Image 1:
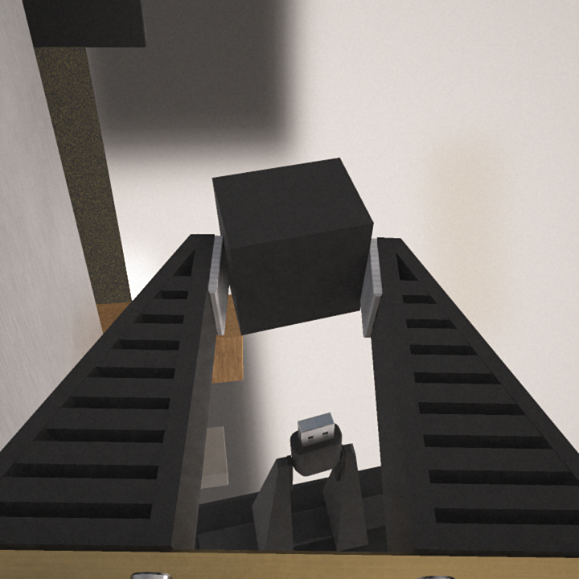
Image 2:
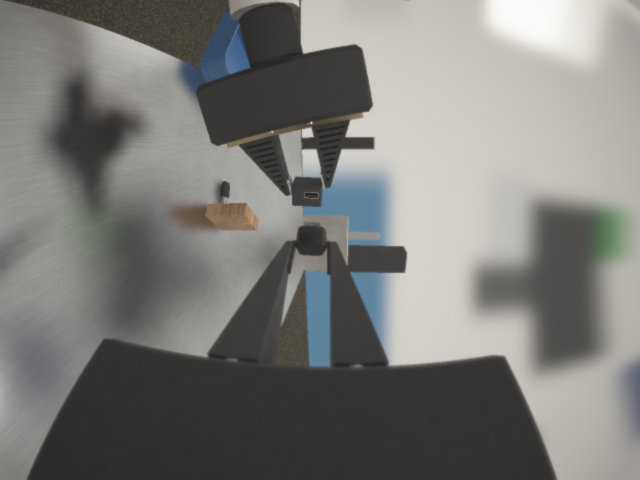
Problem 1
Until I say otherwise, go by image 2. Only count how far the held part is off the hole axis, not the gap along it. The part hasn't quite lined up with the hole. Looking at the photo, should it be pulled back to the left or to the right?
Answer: It should be pulled back to the left.
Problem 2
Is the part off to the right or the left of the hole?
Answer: It's off to the right.
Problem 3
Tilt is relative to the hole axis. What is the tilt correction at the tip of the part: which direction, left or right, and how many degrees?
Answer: Right, 2°
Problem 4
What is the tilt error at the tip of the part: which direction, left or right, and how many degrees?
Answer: Left, 2°
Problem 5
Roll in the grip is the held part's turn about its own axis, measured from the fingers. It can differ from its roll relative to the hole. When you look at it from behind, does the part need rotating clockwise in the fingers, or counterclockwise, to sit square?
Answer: counterclockwise
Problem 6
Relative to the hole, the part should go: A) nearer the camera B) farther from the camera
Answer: B
